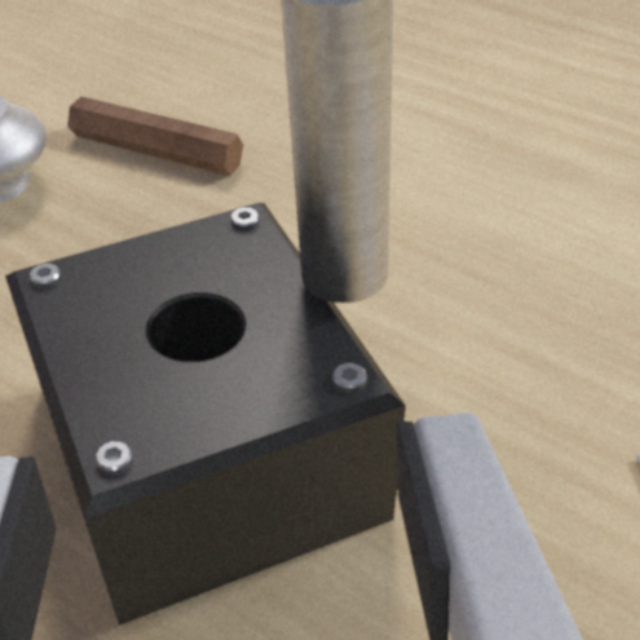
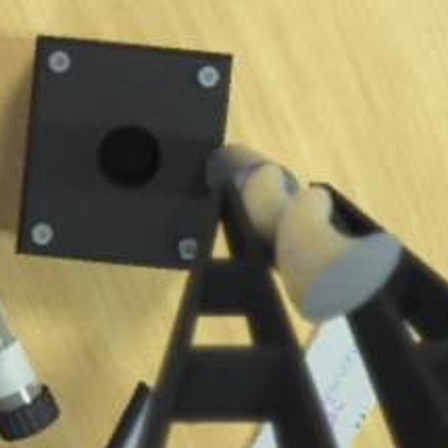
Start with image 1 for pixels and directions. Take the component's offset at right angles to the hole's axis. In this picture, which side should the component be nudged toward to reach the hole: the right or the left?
It should be nudged toward the left.
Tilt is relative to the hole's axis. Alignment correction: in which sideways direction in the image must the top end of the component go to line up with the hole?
Right
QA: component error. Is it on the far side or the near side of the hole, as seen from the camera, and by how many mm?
Far side, 7 mm
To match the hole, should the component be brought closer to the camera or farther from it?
Closer
